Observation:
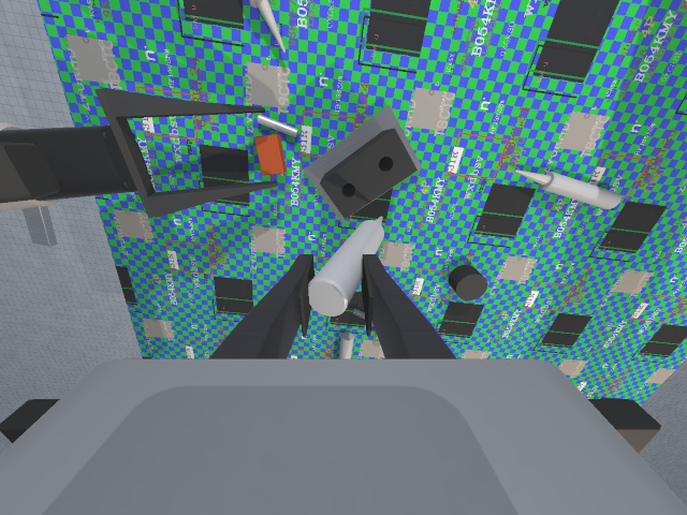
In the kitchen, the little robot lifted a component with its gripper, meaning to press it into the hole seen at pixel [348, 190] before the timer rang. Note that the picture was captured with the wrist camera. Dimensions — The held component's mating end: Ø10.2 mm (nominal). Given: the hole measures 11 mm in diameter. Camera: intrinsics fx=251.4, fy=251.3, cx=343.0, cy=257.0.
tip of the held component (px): [381, 217]
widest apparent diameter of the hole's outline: 14 px
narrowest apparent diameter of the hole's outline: 14 px
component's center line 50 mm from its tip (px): [365, 240]
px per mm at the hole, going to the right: 1.3
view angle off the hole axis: 10°
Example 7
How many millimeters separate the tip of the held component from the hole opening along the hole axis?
Hard to tell from nearly end-on: about 0 to 18 mm. A side view would settle it.
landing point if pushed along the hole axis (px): [379, 212]
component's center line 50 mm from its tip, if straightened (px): [392, 240]
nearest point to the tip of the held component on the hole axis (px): [348, 193]
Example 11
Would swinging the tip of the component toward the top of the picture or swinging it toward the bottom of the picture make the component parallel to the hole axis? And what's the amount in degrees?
down, 1°
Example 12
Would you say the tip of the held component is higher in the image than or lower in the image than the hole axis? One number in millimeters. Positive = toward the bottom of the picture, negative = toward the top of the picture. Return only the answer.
+18.2
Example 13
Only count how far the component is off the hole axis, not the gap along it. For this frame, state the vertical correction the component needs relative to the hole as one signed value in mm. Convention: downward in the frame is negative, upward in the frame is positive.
+18.2 mm
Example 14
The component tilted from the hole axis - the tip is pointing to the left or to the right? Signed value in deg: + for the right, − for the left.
+19
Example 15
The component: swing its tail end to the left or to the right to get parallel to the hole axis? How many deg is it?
right, 19°
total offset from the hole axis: 31.5 mm
